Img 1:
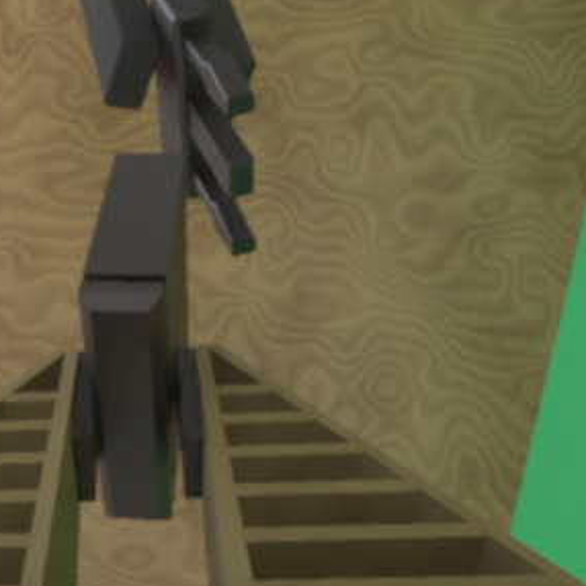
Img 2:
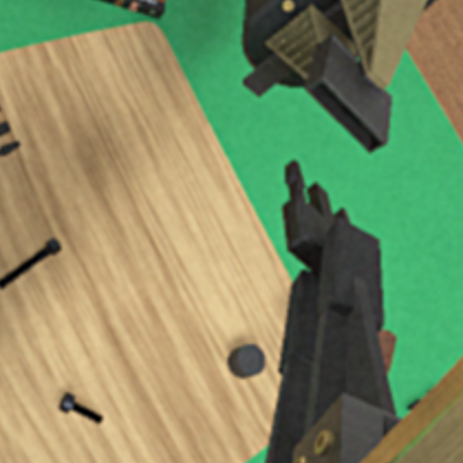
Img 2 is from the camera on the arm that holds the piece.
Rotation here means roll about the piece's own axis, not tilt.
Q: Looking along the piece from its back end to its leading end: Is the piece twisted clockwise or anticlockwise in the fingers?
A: Clockwise
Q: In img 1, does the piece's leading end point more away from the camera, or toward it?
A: Toward
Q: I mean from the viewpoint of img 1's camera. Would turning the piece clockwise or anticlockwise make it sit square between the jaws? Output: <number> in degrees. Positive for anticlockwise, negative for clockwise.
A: -21
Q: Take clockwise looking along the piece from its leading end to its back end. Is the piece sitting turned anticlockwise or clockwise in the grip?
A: Anticlockwise
